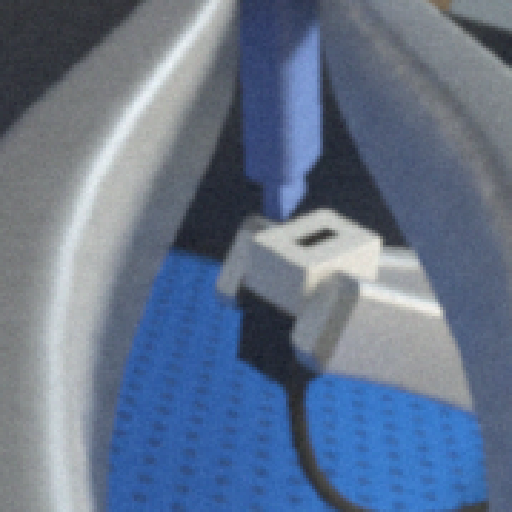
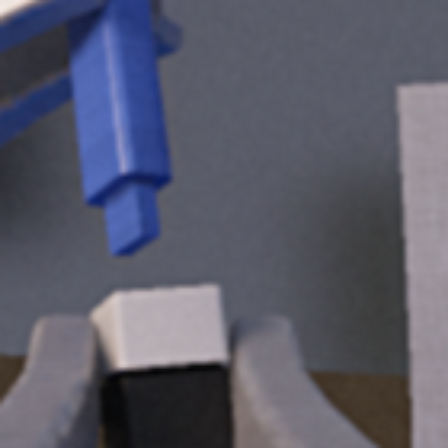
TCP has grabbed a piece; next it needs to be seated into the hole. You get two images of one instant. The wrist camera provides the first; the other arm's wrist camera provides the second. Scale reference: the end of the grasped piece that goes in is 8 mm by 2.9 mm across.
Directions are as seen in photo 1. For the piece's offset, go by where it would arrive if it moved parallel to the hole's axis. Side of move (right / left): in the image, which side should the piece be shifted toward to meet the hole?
Right

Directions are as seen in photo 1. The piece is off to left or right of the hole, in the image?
Left

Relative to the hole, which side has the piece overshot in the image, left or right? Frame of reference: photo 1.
Left

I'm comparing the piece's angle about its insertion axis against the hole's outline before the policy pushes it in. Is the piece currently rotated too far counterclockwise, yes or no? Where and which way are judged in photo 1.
Yes.

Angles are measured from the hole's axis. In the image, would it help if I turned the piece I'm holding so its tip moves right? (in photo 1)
No

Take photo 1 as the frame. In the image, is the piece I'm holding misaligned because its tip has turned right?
Yes

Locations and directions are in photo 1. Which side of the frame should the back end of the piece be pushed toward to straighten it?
Right

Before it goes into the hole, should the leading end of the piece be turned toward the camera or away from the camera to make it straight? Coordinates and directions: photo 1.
toward

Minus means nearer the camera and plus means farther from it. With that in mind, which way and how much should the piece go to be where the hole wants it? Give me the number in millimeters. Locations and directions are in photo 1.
+6.4 mm

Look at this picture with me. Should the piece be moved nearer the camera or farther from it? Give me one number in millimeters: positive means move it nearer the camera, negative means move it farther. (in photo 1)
-6.4 mm

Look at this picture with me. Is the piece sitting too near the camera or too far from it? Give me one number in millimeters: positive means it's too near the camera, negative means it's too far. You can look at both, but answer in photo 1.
+6.4 mm
